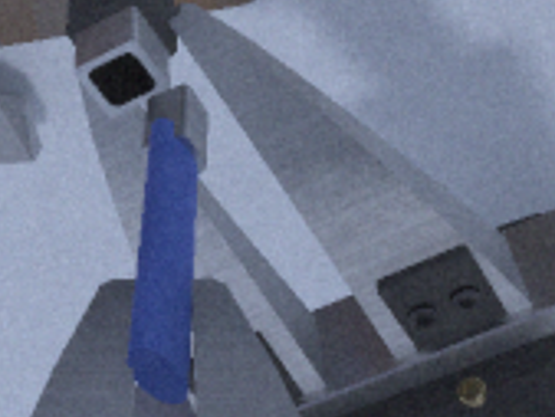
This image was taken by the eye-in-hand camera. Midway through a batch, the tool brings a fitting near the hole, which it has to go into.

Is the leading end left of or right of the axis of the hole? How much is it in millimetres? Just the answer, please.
7.8 mm right

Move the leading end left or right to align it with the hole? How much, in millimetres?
7.8 mm left

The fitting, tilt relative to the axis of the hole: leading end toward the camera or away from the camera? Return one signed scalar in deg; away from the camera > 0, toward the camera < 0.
-1

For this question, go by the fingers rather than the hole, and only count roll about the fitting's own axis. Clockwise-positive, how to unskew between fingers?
+28°

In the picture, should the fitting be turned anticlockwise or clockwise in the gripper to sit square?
clockwise

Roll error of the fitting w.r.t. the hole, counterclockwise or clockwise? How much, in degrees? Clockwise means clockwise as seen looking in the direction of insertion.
2° clockwise

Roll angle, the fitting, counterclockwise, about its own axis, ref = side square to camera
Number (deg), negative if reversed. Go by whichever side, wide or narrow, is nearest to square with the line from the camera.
31

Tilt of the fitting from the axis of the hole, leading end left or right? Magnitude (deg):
6° right

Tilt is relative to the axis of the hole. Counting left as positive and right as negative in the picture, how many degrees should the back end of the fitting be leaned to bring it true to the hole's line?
-6°
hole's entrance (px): (122, 80)
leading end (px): (177, 106)
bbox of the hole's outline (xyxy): [84, 49, 160, 109]
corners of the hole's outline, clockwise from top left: (84, 73), (131, 49), (160, 87), (113, 109)
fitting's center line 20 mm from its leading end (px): (170, 211)
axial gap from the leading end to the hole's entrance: 5.9 mm
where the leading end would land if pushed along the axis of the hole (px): (175, 80)
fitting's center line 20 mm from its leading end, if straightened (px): (185, 209)
